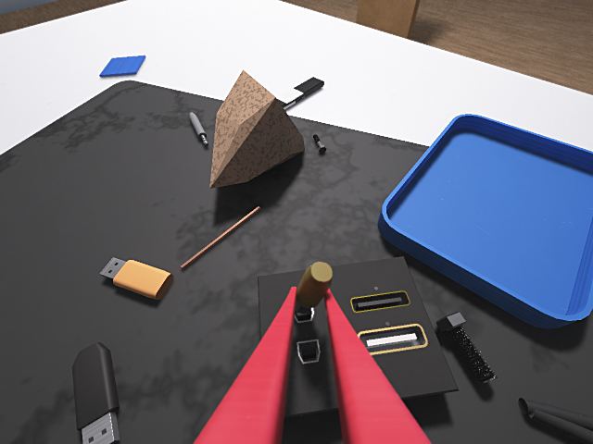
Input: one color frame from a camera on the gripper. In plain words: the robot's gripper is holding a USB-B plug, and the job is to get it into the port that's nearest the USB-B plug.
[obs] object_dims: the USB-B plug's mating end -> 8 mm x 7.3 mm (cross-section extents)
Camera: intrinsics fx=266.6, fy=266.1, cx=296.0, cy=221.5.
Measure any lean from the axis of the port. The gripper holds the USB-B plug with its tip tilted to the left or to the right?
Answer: The tip is tilted to the left.

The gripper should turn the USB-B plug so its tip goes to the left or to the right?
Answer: So the tip goes to the right.

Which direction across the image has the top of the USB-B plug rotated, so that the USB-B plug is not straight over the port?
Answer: Right

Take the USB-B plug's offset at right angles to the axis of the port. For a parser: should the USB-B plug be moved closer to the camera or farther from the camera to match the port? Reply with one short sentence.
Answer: It should be moved closer to the camera.

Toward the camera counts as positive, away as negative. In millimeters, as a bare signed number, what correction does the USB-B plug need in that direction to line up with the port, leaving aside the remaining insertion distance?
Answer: 1.1

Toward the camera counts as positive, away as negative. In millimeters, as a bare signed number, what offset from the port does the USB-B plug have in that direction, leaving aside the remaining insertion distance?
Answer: -1.1

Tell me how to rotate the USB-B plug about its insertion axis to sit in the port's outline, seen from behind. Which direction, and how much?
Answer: Counterclockwise, 8 degrees
